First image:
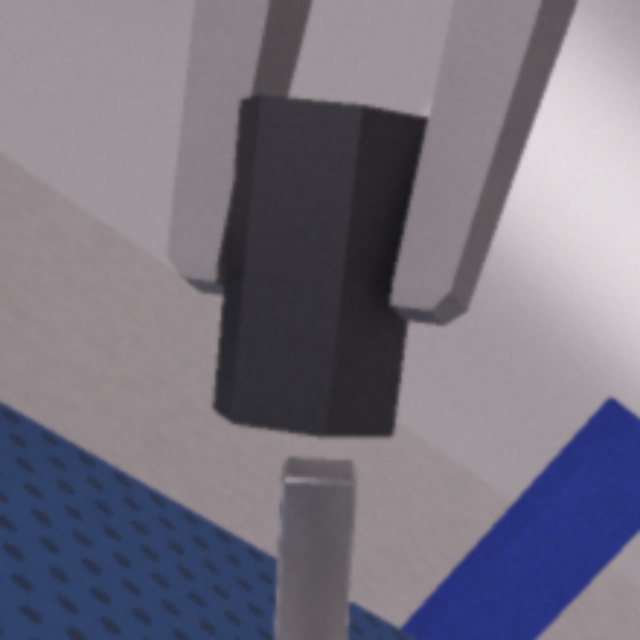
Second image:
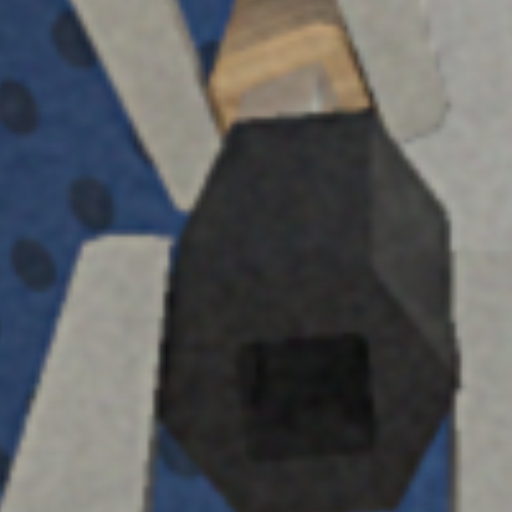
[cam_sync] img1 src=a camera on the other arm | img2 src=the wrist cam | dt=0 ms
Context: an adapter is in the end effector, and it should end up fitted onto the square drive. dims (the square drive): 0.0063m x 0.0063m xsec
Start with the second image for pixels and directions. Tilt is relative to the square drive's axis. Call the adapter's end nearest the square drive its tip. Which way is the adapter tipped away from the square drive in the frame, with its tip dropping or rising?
rising
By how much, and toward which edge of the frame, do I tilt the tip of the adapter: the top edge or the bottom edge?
9.5° toward the bottom edge
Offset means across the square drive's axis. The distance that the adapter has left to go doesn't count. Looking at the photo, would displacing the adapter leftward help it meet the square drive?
Yes
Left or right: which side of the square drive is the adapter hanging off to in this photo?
right
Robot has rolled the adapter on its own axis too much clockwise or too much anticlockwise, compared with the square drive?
clockwise
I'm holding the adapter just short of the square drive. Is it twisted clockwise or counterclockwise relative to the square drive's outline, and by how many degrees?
Clockwise, 15.8 degrees.
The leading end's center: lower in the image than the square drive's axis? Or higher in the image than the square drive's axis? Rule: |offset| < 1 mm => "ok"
ok
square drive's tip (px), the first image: (320, 468)
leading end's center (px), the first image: (301, 424)
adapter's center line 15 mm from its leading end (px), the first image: (322, 233)
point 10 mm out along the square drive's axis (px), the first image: (326, 346)
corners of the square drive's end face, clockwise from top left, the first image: (283, 455), (357, 459), (357, 481), (280, 477)
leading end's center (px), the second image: (313, 222)
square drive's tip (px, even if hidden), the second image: (285, 216)
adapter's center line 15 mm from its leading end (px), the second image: (309, 325)
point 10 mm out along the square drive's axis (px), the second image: (281, 253)
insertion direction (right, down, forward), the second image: [0.01, -0.25, 0.97]
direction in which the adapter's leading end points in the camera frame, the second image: [0.01, -0.41, 0.91]
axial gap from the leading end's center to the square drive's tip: 3.5 mm
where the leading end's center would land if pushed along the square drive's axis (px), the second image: (314, 210)
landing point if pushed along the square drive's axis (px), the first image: (299, 465)
